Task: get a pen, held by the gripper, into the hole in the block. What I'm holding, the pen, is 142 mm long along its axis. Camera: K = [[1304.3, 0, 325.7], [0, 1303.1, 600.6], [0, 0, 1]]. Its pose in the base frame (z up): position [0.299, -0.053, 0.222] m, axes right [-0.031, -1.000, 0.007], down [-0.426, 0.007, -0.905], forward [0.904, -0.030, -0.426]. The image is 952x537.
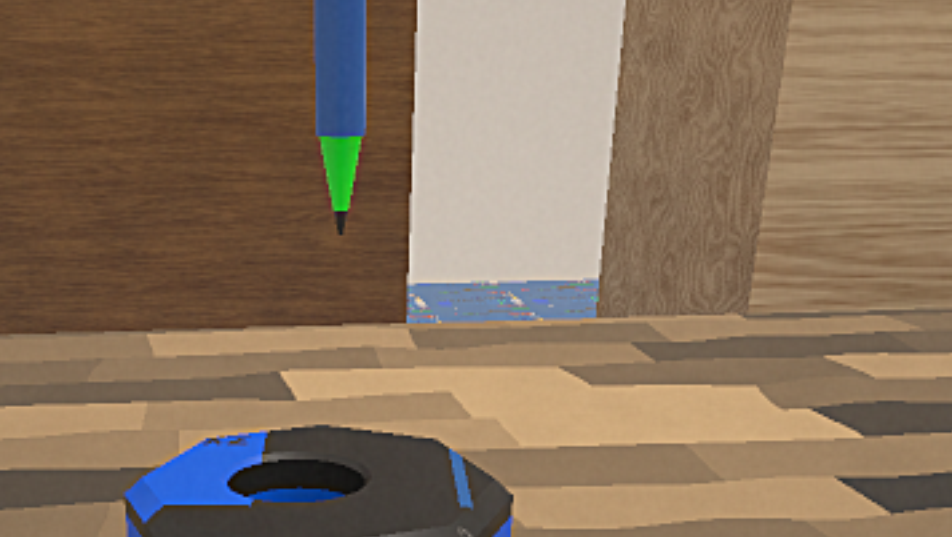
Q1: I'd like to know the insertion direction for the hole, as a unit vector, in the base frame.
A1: [0.00, -0.01, -1.00]
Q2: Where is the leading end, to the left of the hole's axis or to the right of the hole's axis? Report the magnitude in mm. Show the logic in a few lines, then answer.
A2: Leading end at (340, 234), hole at (296, 475)
Gap along the axis ≈ 13.0 mm
Pushed straight in, it lands at (340, 316)
Its miss has a component of 44.1 px to the right
Scale that way ≈ 7.41 px/mm
Offset = 44.1 / 7.41 = 6.0 mm
=> 6.0 mm right
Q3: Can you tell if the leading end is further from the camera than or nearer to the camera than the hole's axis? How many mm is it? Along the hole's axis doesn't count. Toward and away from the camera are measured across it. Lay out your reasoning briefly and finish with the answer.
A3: Leading end at (340, 234), hole at (296, 475)
Gap along the axis ≈ 13.0 mm
Pushed straight in, it lands at (340, 316)
Its miss has a component of 152.8 px further from the camera
Scale that way ≈ 2.03 px/mm
Offset = 152.8 / 2.03 = 75.3 mm
=> 75.3 mm further
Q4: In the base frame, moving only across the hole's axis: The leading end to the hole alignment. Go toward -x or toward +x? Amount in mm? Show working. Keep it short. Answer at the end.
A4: Move to the right ≈ -6.0 mm, along [-0.03, -1.00, 0.01]
Move further from the camera ≈ -75.3 mm, along [1.00, -0.03, 0.00]
x: -6.0 × -0.03 + -75.3 × 1.0 = -75.1 mm
=> 75.1 mm -x
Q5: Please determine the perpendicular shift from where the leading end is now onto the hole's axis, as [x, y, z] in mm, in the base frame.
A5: [-75.1, 7.9, -0.1]
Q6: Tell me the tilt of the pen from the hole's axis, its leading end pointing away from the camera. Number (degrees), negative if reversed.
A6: -1
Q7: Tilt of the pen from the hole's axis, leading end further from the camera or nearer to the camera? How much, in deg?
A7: 1° nearer
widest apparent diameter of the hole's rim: 137 px
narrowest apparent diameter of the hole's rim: 47 px
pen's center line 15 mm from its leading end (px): (340, 133)
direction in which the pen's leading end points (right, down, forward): [0.01, 0.91, 0.42]
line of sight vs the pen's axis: 81°
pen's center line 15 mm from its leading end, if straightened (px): (340, 133)
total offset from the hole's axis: 75.5 mm
